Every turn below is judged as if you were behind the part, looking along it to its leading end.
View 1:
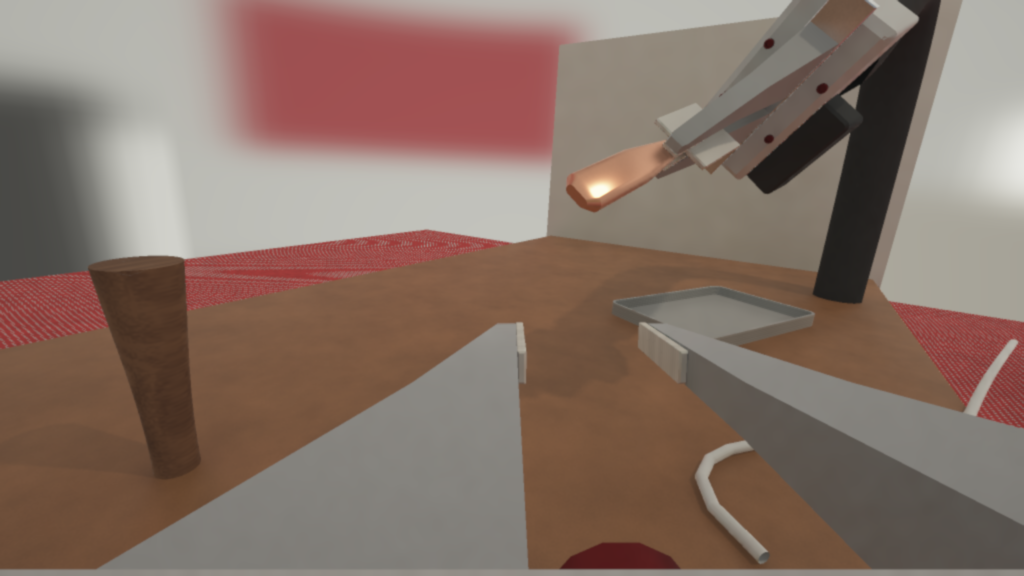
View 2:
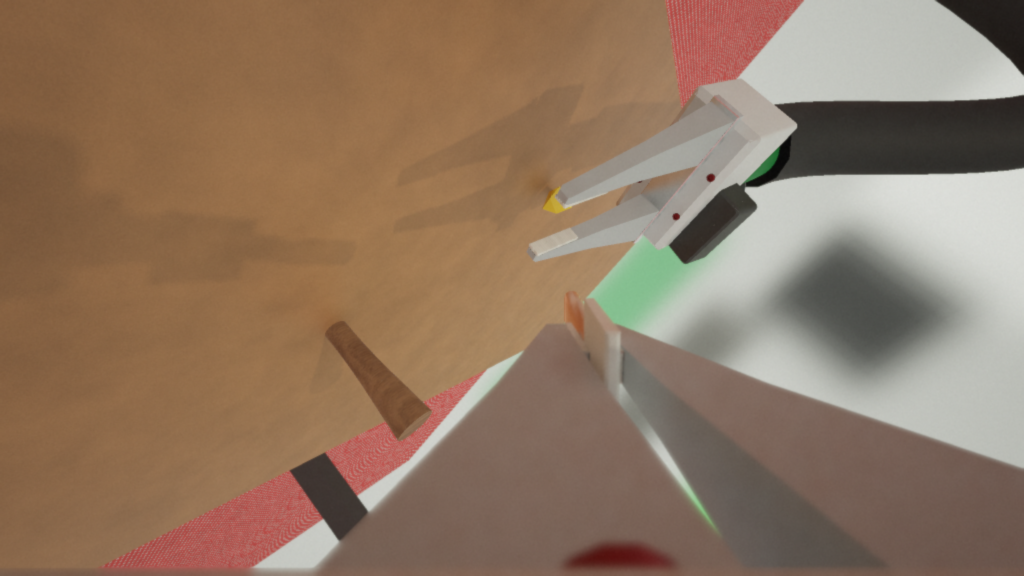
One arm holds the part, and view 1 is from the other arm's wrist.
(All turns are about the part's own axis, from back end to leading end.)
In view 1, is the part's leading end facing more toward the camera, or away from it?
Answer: toward
